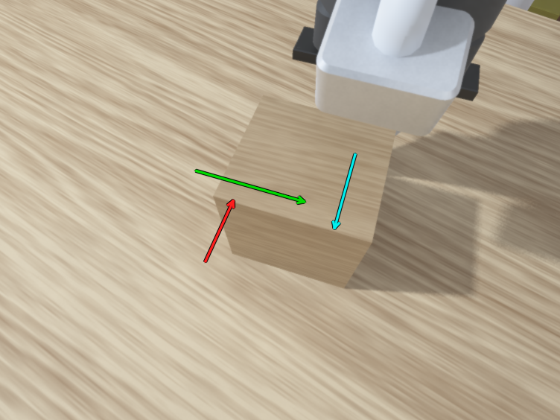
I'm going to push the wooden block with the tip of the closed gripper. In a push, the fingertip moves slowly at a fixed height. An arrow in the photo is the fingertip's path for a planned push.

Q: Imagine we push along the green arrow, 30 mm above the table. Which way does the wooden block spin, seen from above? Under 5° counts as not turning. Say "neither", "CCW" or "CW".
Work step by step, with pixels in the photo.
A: The push goes from [195, 170] to [304, 201].
In the photo, it goes mostly right.
The center of mass is at [305, 197].
The push's line passes through the center of mass.
Pushing right, through the center of mass, slides it with almost no turn.
Answer: neither
